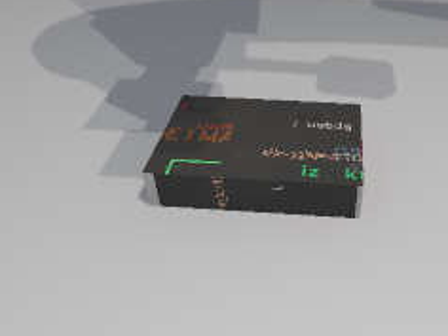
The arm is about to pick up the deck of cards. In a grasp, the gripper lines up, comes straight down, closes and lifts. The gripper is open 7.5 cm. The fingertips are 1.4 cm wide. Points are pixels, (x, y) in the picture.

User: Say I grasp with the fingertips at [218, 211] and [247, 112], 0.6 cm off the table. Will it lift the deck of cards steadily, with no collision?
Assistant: Yes.
